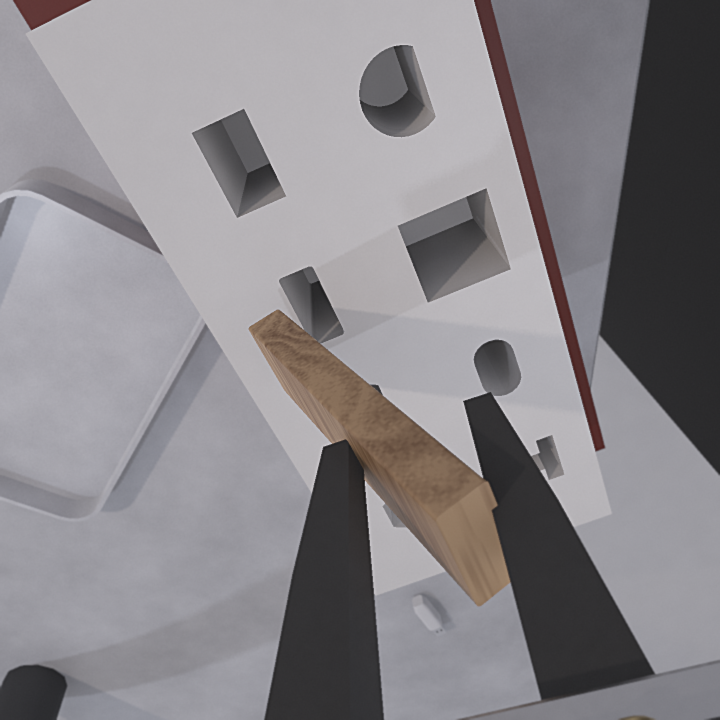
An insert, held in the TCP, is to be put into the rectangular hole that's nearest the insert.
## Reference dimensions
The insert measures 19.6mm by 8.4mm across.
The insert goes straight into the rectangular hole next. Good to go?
No. Tilt the insert's tail end 21.1° left and 8.8° farther from the camera, pivoting on its leading end. Move the insert 7 mm right and 7 mm closer to the camera. Then guide it straight in.
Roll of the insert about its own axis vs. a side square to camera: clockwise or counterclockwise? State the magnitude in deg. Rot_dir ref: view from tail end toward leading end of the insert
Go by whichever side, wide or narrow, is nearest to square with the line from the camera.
14.3° clockwise
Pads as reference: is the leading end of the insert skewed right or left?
left
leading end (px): (282, 351)
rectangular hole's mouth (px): (312, 307)
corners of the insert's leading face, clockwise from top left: (247, 327), (279, 308), (314, 373), (285, 392)
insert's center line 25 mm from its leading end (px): (325, 393)
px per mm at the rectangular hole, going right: 4.2
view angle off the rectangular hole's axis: 26.3°
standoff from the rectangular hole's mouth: 9 mm
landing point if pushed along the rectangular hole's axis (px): (283, 332)
